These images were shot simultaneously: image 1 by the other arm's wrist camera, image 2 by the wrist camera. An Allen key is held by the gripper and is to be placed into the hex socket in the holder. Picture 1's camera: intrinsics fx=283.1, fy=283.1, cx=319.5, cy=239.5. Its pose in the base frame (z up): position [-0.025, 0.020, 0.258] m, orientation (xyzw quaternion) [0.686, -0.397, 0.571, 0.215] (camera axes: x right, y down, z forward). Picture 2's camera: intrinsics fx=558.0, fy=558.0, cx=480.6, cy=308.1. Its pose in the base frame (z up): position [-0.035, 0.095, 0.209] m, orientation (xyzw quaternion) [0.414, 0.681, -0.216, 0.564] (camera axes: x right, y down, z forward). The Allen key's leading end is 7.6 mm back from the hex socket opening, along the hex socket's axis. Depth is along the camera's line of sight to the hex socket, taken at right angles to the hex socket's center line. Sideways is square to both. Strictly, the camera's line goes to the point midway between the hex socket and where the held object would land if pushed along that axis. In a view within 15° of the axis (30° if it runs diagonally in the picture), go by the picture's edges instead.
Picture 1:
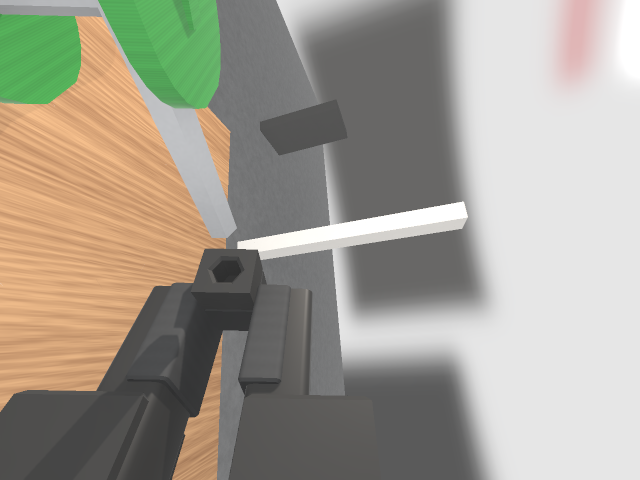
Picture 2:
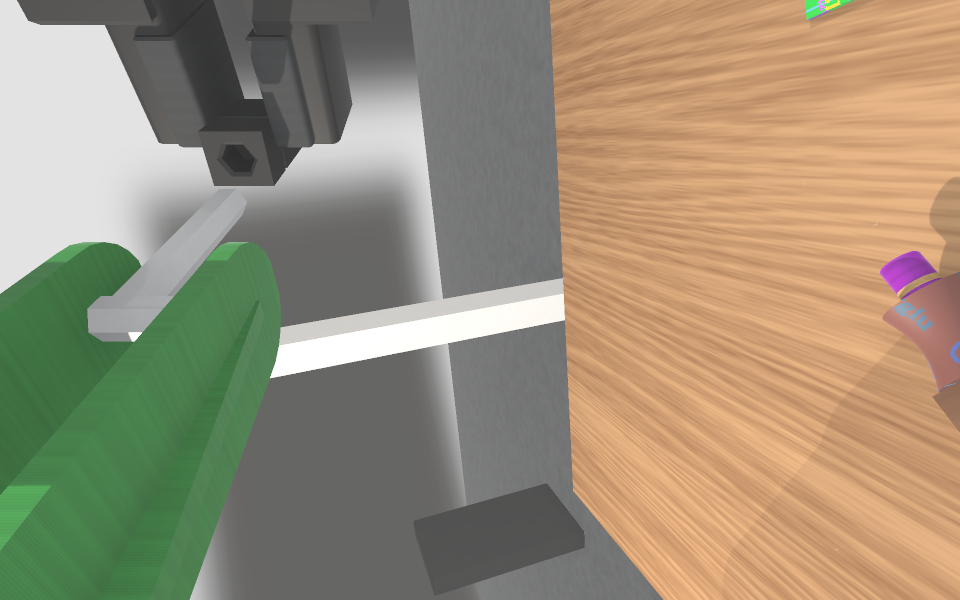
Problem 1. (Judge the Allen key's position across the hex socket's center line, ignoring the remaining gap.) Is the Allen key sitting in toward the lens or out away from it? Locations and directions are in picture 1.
out
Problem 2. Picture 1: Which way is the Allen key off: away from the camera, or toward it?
away
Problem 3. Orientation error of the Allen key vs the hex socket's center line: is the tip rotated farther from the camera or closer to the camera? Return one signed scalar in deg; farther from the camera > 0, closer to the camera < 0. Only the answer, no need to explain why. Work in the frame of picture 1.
2
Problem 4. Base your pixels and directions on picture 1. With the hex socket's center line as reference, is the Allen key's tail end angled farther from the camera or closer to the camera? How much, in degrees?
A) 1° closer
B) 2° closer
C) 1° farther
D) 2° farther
B
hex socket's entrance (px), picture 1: [226, 269]
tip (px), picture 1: [222, 228]
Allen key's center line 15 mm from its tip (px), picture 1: [200, 176]
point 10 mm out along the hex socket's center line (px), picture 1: [214, 242]
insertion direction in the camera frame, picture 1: [-0.02, 0.61, 0.79]
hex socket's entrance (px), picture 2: [237, 159]
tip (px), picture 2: [231, 201]
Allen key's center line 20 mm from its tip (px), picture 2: [189, 248]
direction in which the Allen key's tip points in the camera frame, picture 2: [0.00, -0.56, 0.83]
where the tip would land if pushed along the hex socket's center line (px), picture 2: [244, 185]
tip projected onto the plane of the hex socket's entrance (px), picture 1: [230, 249]
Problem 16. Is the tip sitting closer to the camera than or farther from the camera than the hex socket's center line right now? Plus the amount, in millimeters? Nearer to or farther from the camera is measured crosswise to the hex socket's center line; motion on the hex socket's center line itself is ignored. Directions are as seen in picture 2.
4 mm farther
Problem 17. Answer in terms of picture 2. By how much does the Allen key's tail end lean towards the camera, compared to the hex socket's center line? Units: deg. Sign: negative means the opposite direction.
1
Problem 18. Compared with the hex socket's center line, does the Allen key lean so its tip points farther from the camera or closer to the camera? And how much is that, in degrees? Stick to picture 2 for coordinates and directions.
1° farther
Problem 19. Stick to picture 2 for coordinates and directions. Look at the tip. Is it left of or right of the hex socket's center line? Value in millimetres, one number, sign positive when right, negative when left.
4
